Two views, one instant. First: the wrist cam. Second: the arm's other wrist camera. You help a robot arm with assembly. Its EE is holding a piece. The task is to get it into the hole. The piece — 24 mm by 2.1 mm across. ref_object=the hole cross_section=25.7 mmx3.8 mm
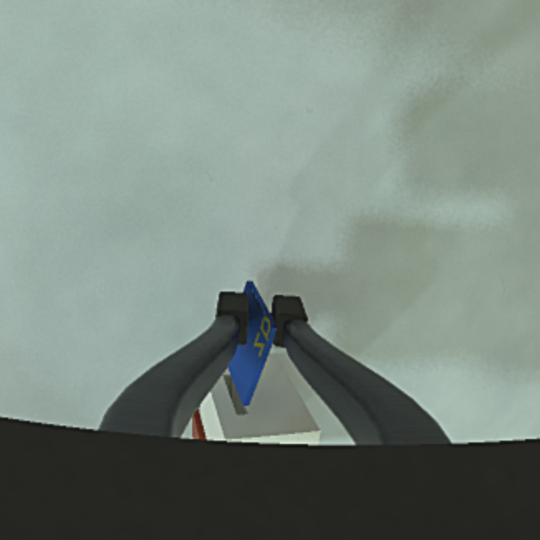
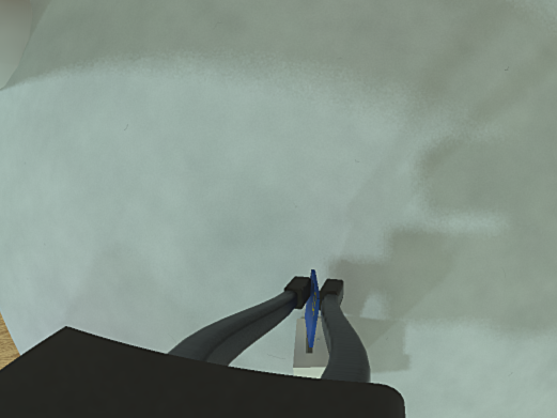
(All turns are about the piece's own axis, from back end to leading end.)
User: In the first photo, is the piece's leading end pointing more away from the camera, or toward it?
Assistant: Away
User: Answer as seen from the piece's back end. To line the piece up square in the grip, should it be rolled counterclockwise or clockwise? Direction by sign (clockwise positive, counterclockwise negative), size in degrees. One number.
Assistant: 18
